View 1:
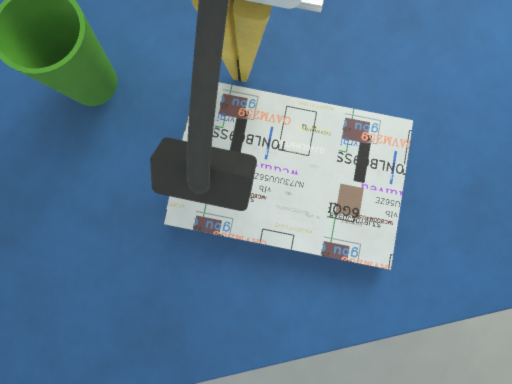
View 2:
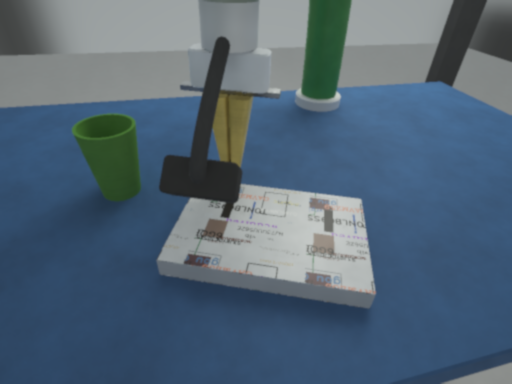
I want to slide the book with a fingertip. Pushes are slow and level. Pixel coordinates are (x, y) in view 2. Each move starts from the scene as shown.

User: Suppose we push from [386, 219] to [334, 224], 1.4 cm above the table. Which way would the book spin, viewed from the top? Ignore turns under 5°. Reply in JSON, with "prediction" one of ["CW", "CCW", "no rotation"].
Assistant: {"prediction": "no rotation"}

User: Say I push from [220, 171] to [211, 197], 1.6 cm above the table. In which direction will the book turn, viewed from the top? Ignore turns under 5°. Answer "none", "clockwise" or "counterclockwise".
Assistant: counterclockwise

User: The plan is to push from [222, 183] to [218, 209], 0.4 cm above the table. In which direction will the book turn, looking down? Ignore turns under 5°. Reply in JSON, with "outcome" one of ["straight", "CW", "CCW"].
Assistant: {"outcome": "CCW"}

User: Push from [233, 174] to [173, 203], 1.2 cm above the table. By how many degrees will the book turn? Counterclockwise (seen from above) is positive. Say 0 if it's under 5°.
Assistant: 20

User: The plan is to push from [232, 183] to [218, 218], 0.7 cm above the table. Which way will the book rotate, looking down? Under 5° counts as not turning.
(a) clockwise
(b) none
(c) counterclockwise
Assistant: c

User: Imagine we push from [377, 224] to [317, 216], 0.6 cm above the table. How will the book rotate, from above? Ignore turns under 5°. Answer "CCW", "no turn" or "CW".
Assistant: CCW

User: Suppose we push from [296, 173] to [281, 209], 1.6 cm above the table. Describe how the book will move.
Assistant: It slides along with almost no turn.

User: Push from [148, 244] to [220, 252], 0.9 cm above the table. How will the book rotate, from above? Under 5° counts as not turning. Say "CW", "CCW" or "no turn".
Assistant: CCW
